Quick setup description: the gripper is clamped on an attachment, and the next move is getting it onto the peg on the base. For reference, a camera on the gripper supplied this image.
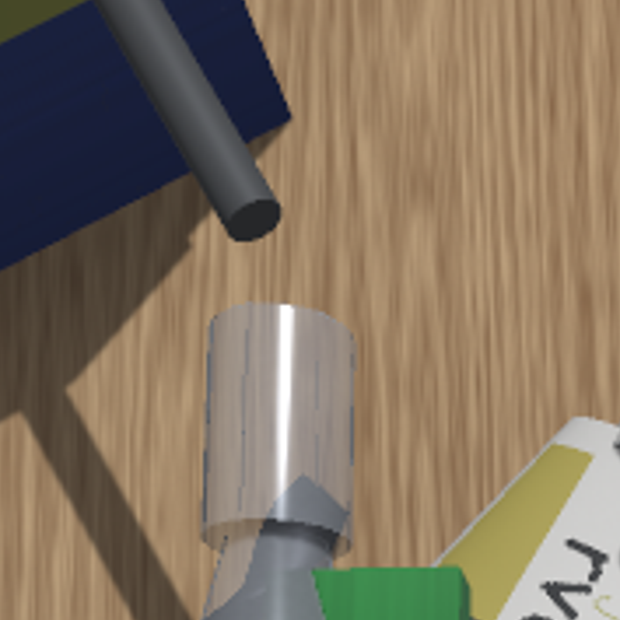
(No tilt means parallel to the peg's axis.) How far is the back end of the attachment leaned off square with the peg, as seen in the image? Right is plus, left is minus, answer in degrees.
-29°

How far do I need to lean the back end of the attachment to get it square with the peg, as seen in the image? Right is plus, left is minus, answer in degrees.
29°

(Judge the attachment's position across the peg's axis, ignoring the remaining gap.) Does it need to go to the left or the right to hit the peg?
right

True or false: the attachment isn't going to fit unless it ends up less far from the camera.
False

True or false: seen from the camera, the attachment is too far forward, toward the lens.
True
